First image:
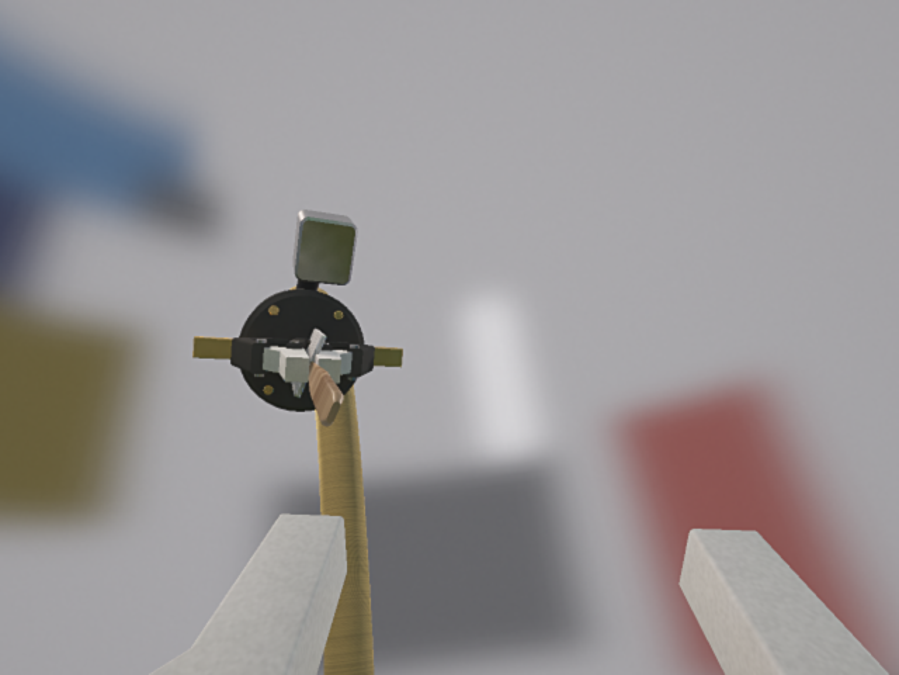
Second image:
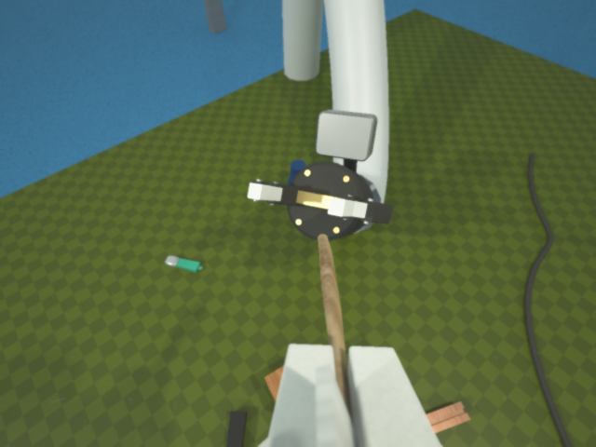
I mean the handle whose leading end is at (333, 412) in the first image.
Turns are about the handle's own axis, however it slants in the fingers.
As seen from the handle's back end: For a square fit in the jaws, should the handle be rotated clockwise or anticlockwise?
Clockwise
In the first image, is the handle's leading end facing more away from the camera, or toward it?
Toward
